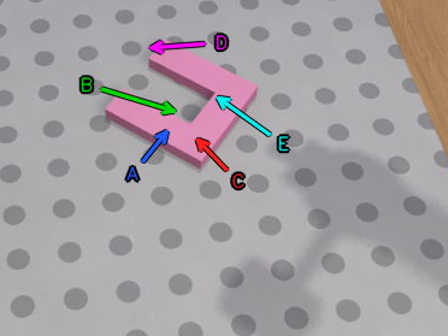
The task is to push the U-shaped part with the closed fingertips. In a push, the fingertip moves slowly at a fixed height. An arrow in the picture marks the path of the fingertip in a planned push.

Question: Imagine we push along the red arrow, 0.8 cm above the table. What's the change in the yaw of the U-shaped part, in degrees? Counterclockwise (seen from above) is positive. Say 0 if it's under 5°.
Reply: -13
